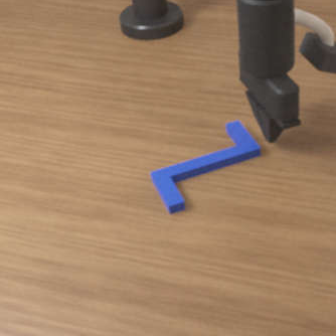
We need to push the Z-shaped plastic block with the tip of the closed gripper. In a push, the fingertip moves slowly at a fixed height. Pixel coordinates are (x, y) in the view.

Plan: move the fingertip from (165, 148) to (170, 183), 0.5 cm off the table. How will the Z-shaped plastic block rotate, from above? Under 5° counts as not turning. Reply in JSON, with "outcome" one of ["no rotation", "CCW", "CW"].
{"outcome": "CCW"}
